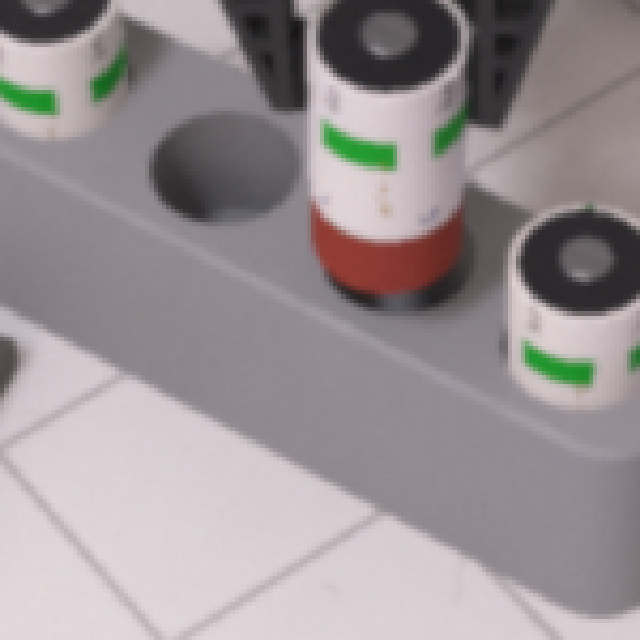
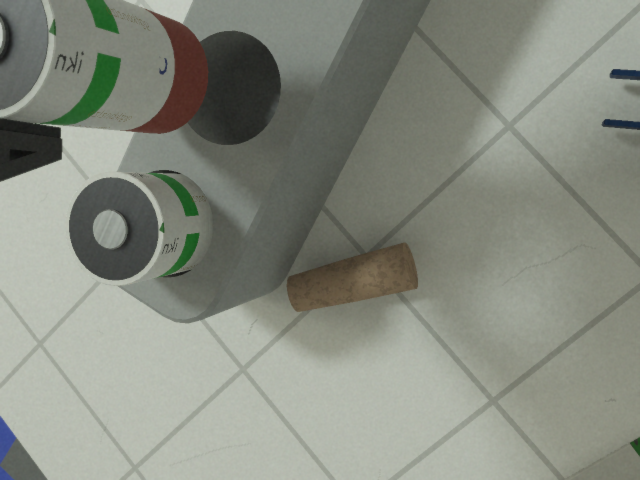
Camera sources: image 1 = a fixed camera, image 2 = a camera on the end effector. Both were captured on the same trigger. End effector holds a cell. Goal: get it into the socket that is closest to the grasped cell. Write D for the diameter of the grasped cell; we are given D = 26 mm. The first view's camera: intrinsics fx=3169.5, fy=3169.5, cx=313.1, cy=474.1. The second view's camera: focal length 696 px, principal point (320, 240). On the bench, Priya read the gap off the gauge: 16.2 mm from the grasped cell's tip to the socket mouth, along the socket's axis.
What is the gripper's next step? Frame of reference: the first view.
Move the cell 2.1 mm to the right and 9.6 mm further from the camera. Then slide it straight in.
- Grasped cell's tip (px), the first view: (386, 236)
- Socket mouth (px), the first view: (399, 254)
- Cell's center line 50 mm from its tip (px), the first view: (388, 37)
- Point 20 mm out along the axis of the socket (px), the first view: (397, 179)
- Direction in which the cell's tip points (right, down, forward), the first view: [0.01, 0.57, 0.82]
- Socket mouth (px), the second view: (228, 88)
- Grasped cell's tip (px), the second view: (158, 76)
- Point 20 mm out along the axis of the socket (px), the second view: (188, 76)
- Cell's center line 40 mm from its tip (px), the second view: (32, 47)
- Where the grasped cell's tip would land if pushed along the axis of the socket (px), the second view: (192, 86)
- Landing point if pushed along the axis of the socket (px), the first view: (388, 296)

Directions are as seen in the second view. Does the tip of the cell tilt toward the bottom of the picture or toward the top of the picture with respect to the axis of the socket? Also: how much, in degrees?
Up, 2°

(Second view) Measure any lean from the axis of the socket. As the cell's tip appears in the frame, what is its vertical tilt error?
Tip tilted up
